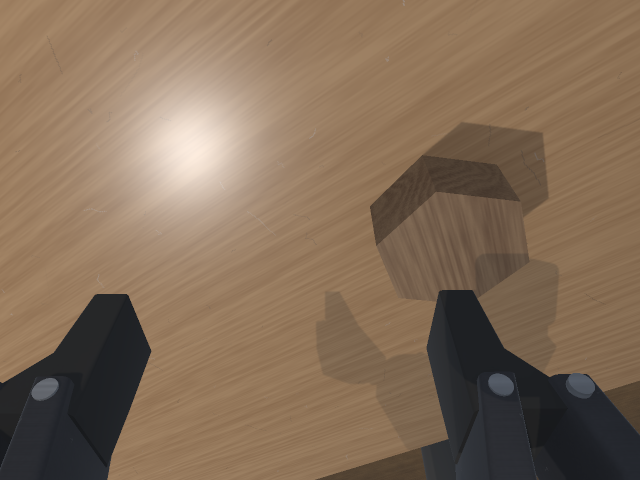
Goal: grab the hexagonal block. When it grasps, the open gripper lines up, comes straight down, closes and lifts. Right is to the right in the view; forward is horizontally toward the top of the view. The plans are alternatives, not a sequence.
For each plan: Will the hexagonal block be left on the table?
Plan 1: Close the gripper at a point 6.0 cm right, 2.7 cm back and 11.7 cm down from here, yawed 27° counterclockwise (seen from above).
Yes.
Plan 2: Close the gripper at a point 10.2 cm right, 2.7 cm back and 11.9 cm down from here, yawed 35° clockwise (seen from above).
Yes.
